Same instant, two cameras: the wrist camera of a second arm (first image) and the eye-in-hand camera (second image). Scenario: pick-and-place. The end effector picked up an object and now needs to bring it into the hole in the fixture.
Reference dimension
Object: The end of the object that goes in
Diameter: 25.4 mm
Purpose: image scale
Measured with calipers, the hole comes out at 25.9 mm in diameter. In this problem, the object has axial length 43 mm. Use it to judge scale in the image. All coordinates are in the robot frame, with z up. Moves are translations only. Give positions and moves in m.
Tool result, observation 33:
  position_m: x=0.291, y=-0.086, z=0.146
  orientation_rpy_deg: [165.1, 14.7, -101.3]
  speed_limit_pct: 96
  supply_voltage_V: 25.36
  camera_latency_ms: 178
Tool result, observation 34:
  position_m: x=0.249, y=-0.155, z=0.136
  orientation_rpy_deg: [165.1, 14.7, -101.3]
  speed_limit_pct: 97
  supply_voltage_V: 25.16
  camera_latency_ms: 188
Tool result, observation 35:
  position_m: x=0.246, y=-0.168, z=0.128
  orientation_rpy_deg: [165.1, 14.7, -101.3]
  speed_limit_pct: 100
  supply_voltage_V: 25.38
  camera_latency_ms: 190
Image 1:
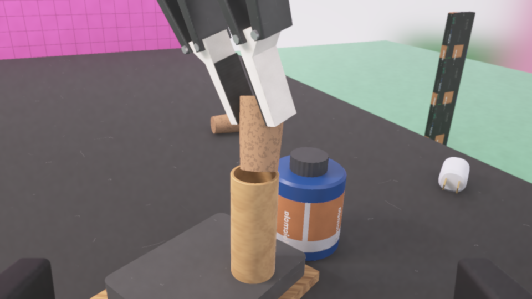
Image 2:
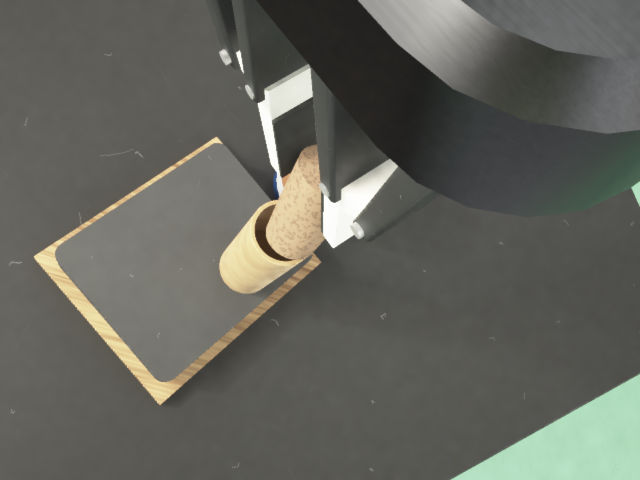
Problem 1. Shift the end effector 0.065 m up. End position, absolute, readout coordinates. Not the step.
x=0.246, y=-0.168, z=0.193
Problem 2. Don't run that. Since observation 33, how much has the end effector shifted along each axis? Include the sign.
x=-0.045, y=-0.082, z=-0.018
